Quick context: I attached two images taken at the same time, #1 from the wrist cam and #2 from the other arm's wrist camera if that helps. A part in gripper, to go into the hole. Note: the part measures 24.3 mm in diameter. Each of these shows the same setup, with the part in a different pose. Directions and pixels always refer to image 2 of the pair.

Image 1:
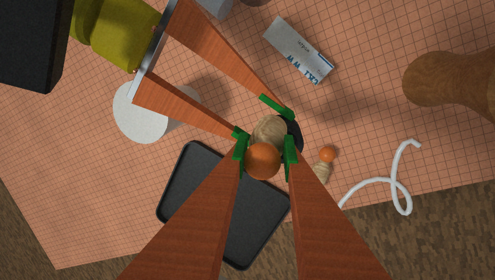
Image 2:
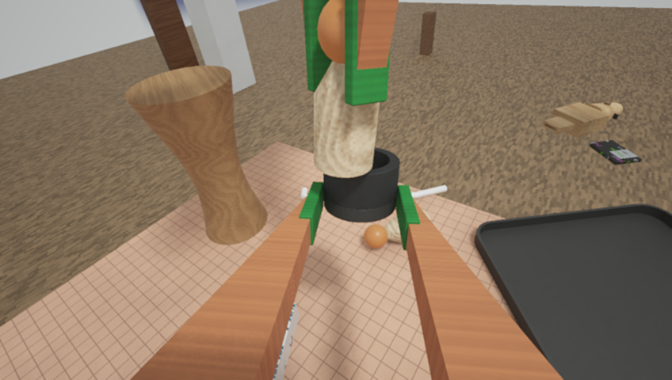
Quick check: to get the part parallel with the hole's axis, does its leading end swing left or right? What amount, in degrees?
right, 3°
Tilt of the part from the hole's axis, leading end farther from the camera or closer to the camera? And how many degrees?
farther, 5°
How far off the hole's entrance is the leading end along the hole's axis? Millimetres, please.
3.8 mm

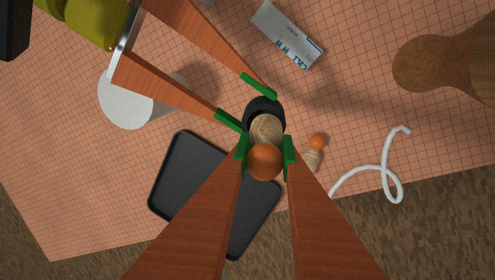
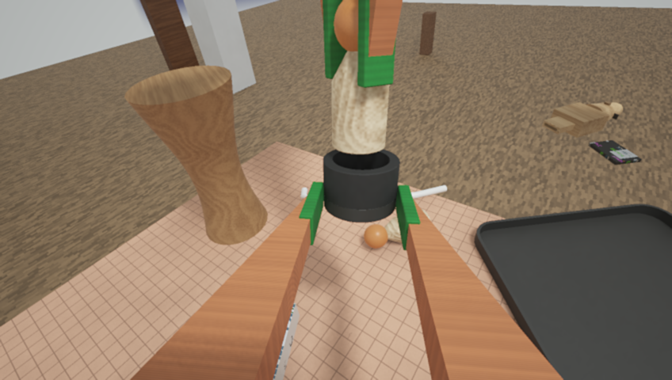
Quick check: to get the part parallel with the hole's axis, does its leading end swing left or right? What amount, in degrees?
0°
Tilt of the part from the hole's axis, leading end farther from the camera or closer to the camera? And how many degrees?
0°
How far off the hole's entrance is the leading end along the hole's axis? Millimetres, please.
5.7 mm

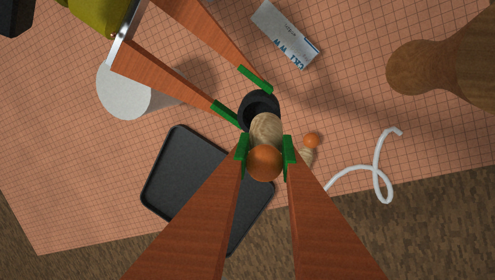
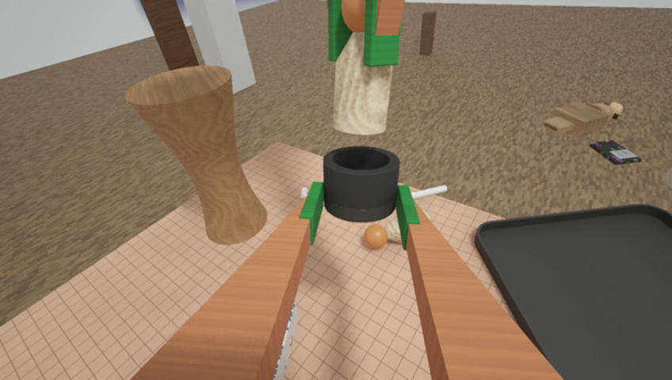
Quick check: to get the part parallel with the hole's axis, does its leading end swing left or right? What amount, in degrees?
right, 3°
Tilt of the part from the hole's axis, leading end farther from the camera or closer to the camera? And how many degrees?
closer, 2°
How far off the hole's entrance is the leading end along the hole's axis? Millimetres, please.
12.2 mm
